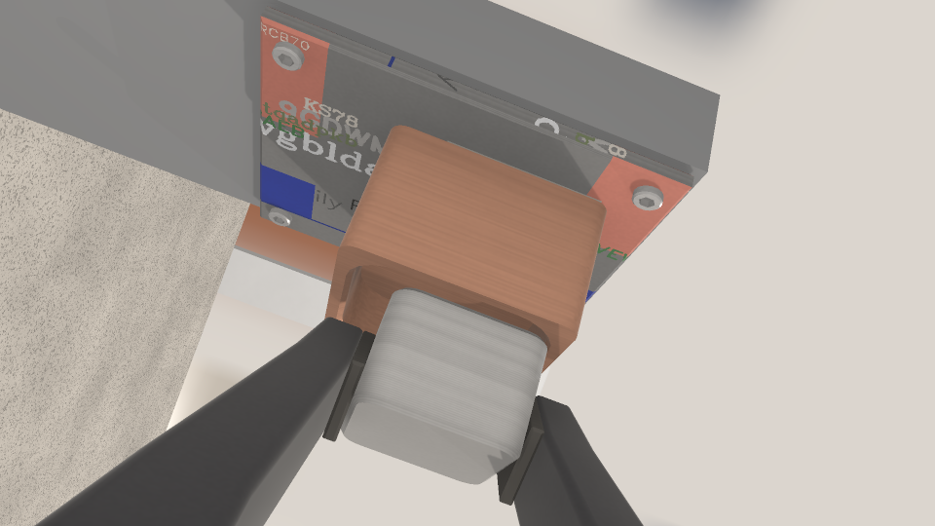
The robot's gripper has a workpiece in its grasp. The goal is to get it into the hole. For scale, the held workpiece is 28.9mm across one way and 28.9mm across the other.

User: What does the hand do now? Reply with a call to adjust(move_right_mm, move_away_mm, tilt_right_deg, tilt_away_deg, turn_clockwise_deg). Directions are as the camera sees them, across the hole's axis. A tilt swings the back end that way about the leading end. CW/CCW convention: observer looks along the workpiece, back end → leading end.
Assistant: adjust(-4.1, 2.0, 0, 0, -1)

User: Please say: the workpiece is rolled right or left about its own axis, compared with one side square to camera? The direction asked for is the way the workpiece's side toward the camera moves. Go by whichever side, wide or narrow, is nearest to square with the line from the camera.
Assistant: right
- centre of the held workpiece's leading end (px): (458, 338)
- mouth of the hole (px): (436, 334)
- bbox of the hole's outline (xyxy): [336, 256, 558, 395]
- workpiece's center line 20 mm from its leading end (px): (425, 439)
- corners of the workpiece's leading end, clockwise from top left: (402, 282), (549, 338), (504, 384), (379, 337)
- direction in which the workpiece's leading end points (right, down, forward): [0.28, -0.83, 0.49]
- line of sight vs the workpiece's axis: 66.3 degrees
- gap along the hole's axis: 0.2 mm
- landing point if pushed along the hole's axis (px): (458, 337)
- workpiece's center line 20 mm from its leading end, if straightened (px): (425, 438)
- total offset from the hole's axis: 4.5 mm
